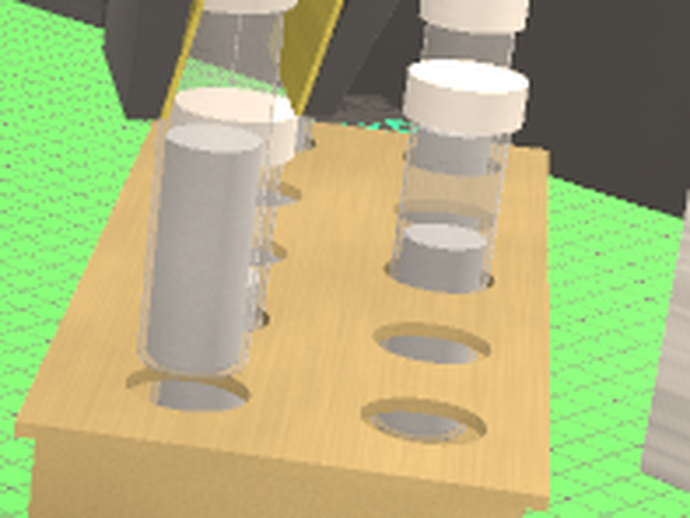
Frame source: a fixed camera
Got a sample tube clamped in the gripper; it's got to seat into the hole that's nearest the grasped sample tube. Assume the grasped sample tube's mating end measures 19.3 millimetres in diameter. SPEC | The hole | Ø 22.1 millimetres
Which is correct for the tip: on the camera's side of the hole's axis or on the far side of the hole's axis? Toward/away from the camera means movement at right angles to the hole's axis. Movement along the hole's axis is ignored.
Camera's side
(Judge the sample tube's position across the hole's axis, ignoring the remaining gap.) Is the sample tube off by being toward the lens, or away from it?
Toward the lens, 3.8 mm.
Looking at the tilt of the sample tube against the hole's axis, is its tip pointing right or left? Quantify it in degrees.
1.0° right
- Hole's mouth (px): (187, 388)
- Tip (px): (191, 362)
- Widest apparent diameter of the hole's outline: 125 px
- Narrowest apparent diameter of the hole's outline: 44 px
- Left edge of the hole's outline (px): (125, 381)
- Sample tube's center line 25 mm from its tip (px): (205, 226)
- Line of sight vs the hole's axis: 69.3°
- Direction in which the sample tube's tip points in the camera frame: [-0.05, 0.92, 0.38]
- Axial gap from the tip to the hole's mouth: 6.4 mm
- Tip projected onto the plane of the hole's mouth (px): (187, 396)
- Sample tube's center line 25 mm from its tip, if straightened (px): (207, 226)
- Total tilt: 1.0°
